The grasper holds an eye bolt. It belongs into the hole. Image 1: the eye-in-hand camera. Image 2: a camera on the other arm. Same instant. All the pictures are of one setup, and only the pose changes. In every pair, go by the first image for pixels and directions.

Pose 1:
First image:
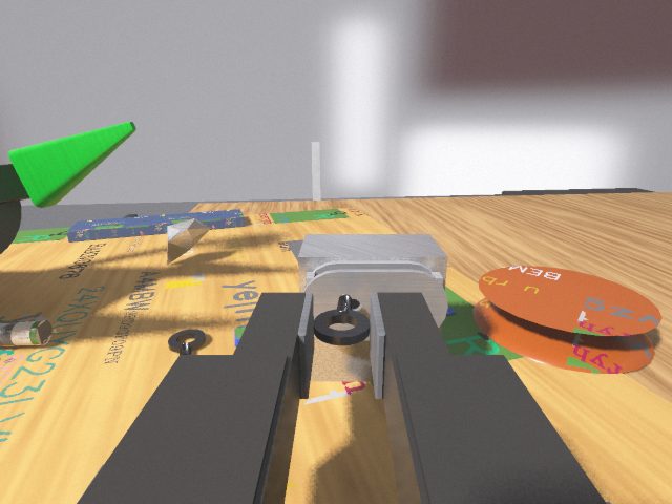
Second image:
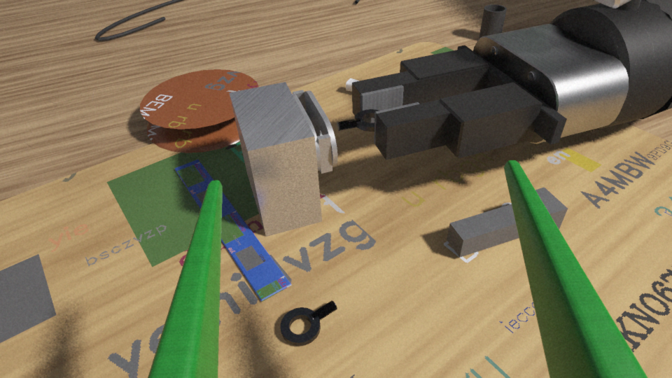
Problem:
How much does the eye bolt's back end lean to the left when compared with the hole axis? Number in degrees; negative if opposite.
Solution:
+4
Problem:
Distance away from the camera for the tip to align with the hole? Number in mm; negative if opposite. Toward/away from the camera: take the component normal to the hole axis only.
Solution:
+5.4
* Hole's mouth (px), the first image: (353, 306)
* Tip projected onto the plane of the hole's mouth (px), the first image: (345, 293)

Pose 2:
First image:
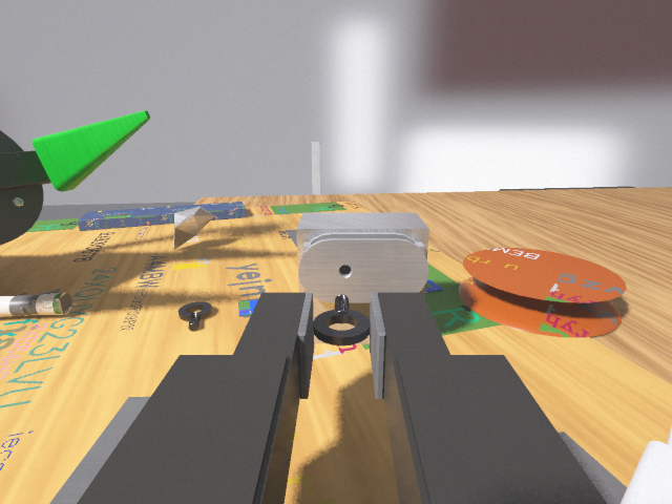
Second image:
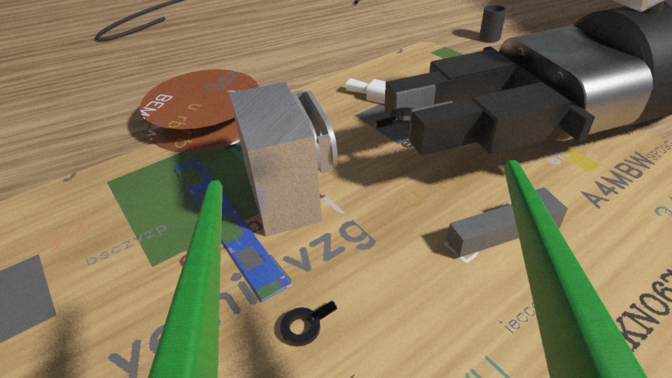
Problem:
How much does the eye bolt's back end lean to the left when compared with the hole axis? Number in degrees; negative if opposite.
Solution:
0
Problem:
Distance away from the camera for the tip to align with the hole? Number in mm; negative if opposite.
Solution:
-0.1
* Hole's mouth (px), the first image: (345, 271)
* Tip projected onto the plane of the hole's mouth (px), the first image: (341, 271)
